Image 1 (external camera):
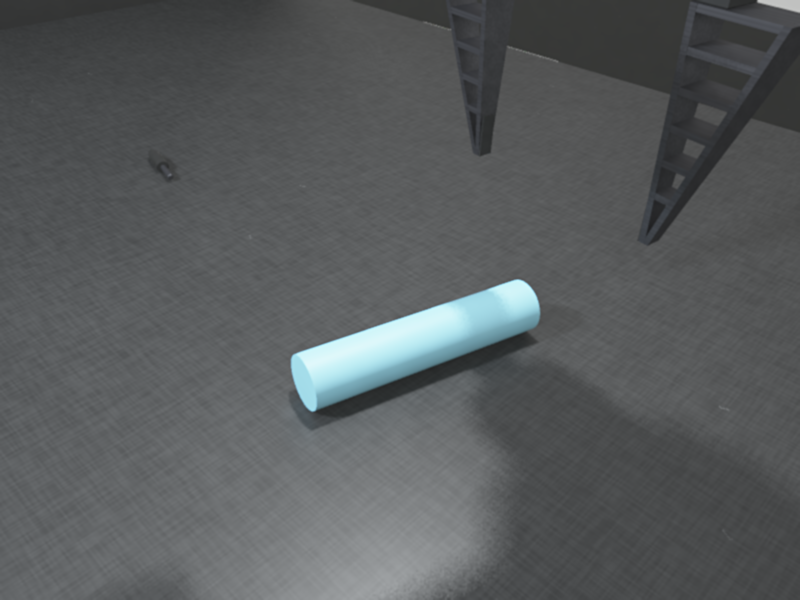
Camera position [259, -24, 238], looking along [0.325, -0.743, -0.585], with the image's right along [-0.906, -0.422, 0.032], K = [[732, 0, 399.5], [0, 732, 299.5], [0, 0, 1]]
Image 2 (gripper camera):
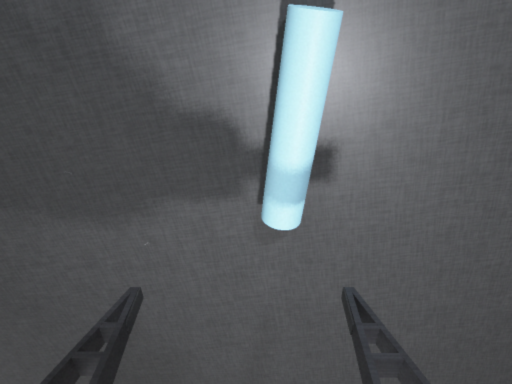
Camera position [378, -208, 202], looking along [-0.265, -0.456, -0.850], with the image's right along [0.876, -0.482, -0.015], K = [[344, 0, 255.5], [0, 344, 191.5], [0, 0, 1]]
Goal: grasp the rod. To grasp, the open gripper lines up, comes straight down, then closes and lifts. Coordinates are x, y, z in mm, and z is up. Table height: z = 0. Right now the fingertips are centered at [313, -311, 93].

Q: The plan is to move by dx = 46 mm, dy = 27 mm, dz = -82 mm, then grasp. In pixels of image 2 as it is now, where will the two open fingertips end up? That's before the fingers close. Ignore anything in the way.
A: [216, 131] and [371, 130]

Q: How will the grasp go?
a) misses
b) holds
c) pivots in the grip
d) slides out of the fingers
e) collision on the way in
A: b
